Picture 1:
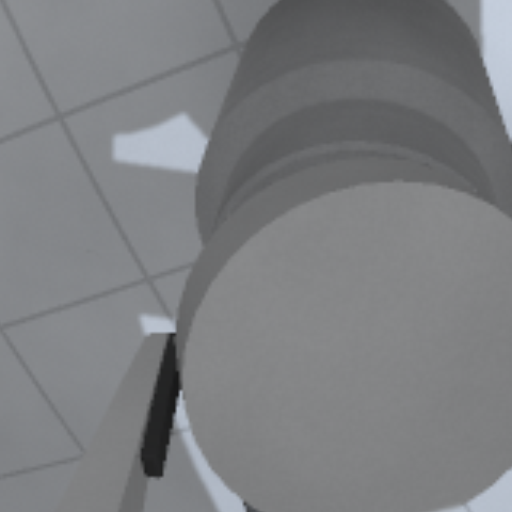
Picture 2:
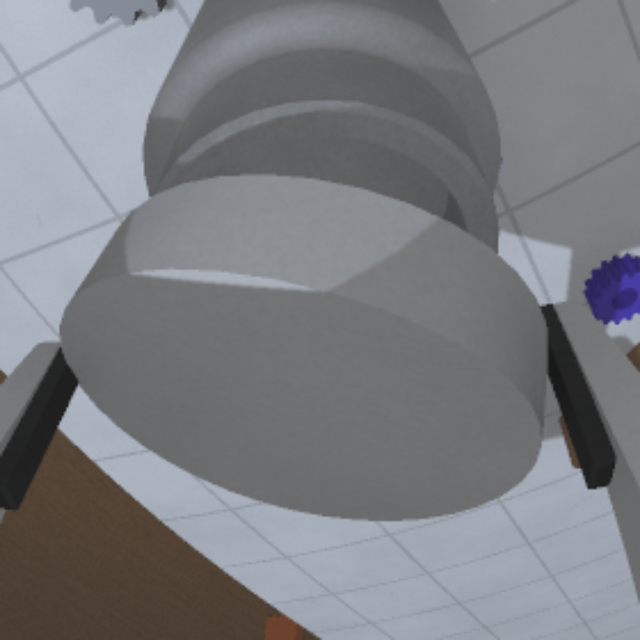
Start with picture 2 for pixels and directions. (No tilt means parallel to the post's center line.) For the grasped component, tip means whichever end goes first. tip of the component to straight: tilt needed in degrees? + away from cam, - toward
+11°

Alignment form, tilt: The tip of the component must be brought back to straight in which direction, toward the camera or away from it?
The tip must be brought back 11° away from the camera.

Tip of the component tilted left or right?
Right

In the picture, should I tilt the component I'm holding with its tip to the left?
Yes

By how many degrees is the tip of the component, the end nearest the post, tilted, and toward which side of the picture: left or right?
14° to the right
